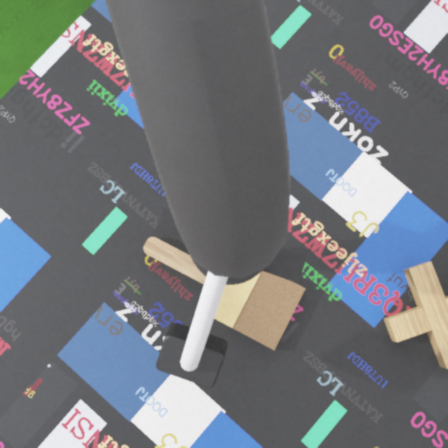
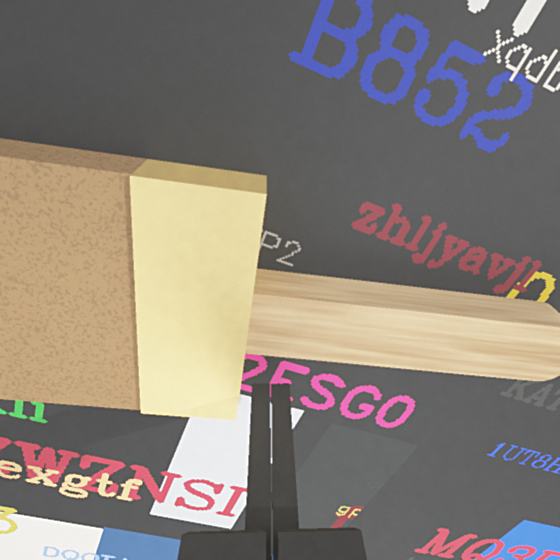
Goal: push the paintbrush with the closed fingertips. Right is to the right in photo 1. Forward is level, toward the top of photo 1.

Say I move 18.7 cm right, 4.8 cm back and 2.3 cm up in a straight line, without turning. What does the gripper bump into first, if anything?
The paintbrush
